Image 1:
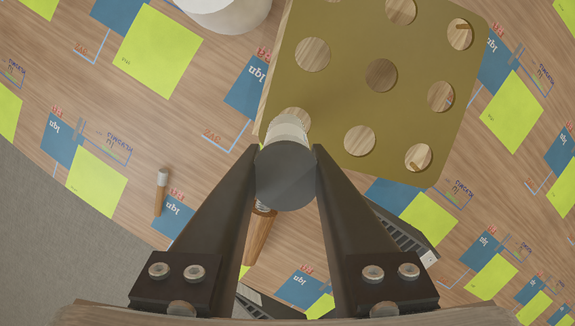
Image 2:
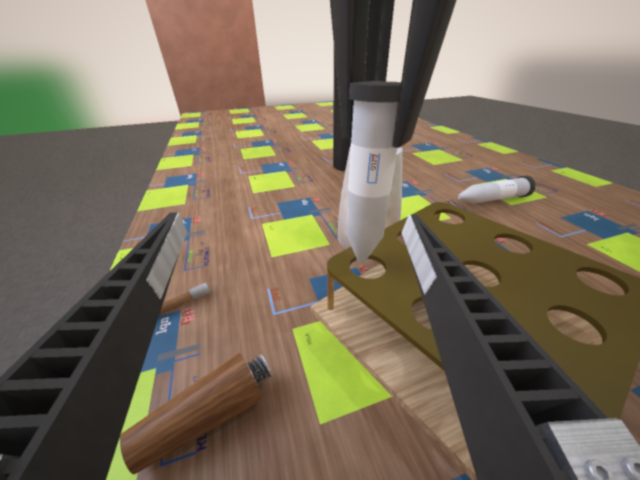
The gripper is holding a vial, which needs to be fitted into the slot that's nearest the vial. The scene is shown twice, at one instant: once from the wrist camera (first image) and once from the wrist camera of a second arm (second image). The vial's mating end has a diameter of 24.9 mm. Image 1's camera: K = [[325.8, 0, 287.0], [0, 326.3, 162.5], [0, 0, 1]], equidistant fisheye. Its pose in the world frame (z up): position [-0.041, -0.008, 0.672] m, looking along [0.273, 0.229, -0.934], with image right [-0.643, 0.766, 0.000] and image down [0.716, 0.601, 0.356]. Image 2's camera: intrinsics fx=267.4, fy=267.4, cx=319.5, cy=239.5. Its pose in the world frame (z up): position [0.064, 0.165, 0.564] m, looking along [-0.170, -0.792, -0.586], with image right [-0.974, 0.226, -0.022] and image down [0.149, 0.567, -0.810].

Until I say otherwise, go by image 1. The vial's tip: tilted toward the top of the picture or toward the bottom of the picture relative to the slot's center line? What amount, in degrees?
2° down
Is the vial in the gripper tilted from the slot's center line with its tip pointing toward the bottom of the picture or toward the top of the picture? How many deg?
2° down
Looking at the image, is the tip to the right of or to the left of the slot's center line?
Left
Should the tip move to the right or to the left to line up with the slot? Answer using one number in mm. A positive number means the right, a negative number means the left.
5.2
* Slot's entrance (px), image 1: [293, 123]
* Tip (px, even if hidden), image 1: [286, 125]
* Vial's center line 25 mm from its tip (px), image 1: [286, 132]
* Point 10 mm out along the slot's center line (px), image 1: [294, 127]
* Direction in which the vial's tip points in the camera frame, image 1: [0.00, -0.32, 0.95]
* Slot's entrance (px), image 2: [367, 265]
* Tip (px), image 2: [361, 259]
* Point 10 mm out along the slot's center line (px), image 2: [368, 254]
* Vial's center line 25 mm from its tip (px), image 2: [364, 229]
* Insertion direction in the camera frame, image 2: [0.02, 0.81, 0.59]
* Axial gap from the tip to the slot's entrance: 3.5 mm
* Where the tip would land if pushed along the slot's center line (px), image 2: [361, 263]
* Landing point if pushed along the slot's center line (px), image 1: [286, 123]
